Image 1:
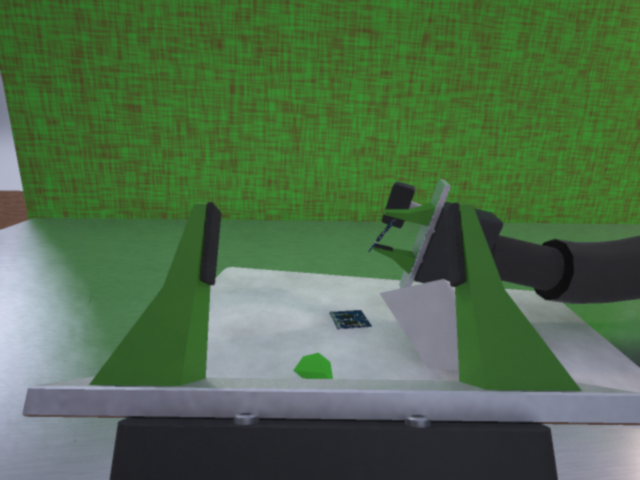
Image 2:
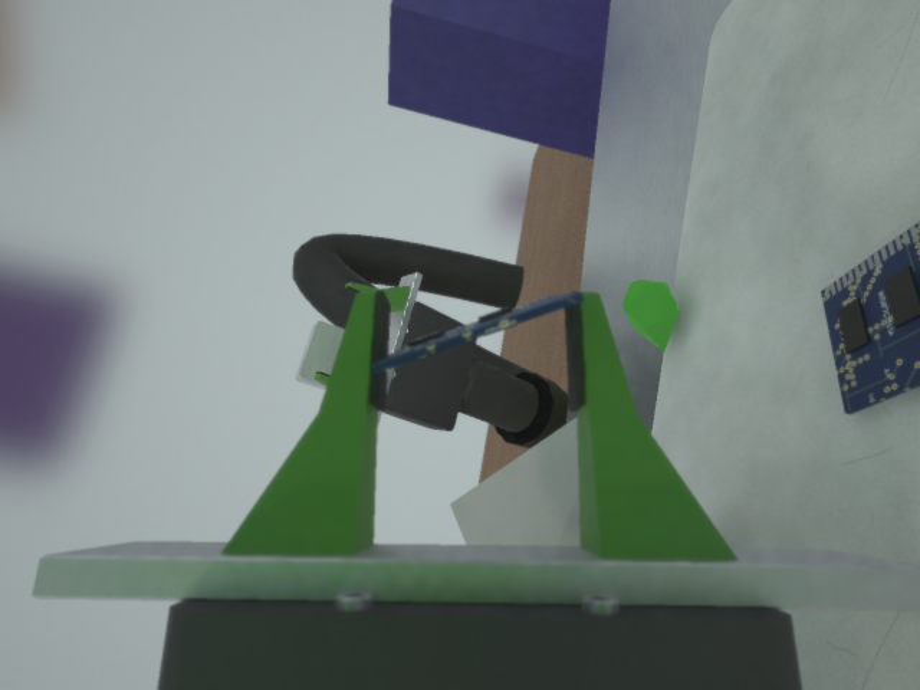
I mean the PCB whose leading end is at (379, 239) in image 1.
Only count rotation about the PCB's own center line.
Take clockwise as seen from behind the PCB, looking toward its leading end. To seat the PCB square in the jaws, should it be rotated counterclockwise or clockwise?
Clockwise
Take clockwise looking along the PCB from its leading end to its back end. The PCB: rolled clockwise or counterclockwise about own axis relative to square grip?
Clockwise
